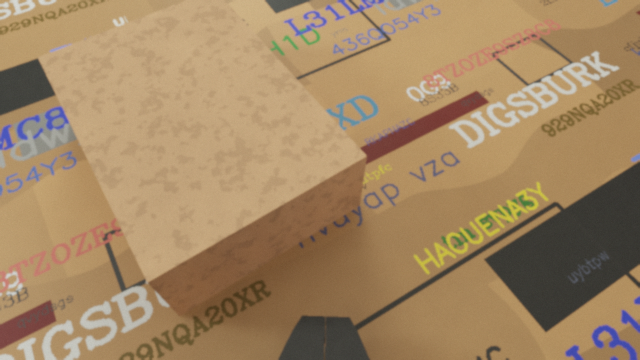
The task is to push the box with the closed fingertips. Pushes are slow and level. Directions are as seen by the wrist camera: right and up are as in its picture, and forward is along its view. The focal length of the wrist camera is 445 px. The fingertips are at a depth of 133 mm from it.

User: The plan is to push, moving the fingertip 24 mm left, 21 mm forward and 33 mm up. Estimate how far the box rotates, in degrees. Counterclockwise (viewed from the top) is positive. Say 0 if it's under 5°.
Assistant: 0

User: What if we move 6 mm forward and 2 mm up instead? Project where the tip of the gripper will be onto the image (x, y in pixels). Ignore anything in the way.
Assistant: (325, 315)
